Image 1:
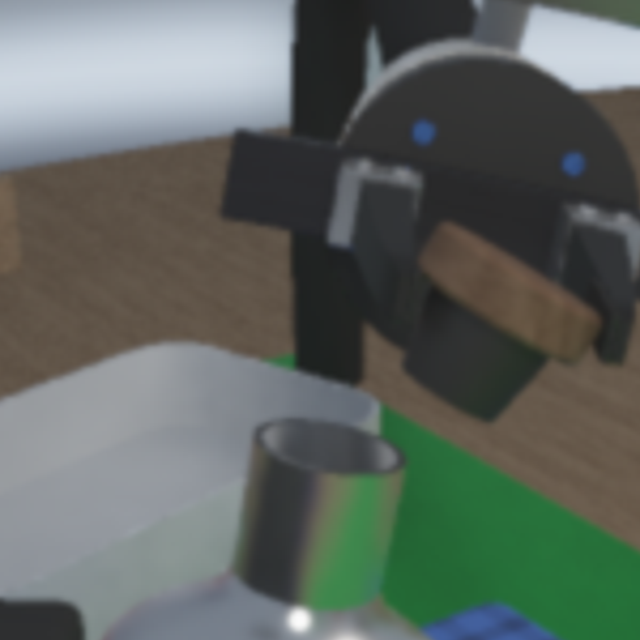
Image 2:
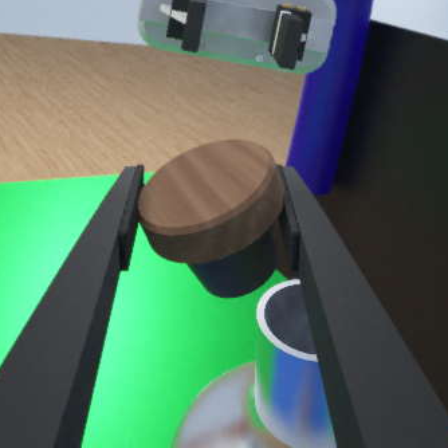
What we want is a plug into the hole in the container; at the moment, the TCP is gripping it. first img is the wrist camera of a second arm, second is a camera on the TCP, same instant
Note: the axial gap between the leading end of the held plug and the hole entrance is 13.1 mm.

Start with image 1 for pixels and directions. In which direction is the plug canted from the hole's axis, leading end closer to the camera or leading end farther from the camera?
closer
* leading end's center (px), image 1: [447, 393]
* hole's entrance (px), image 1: [330, 446]
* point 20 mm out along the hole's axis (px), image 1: [351, 333]
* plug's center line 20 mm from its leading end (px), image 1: [510, 291]
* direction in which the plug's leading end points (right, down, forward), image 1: [-0.52, 0.82, 0.24]
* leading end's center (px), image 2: [239, 266]
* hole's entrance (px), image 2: [313, 316]
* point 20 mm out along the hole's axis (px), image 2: [317, 240]
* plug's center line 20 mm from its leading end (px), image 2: [209, 195]
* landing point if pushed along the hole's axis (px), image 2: [238, 315]
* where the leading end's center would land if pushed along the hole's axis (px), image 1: [431, 466]
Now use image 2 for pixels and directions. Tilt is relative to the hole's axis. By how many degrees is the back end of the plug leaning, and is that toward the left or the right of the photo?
19°, toward the left.
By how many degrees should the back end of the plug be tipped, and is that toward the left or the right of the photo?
19°, toward the right.
